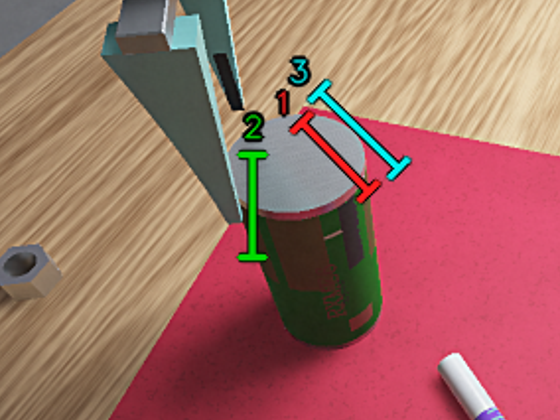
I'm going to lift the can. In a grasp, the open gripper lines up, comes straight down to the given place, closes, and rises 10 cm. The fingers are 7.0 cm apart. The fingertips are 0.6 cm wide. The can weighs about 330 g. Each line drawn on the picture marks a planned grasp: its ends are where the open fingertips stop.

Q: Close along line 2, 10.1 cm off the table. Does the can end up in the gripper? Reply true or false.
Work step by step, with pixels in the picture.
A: Open fingertips: (252, 154) and (252, 257)
Way in: clear.
The fingers overlap it by 2.1 cm from their tips.
They meet a corner or a slope.
That's too steep for friction to hold.
Answer: false
